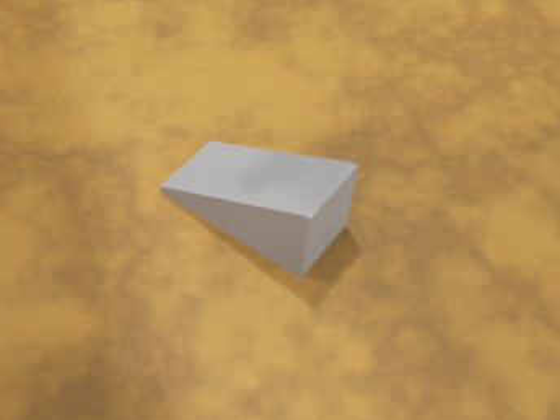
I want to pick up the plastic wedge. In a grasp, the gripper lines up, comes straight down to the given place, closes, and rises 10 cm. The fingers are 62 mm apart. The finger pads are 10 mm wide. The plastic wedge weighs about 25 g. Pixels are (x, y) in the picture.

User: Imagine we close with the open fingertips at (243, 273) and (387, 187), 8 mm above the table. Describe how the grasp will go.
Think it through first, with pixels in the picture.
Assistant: Way in: clear.
The fingers overlap it by 22 mm from their tips.
Width at the pads: 30 mm
Once gripped, the pads press on it about 10° from head-on.
Weight: about 25 g
Center of mass: (273, 199), 18 mm horizontally from the middle of where it's gripped
The pads can hold that.
Answer: It's held firmly, and lifts cleanly.
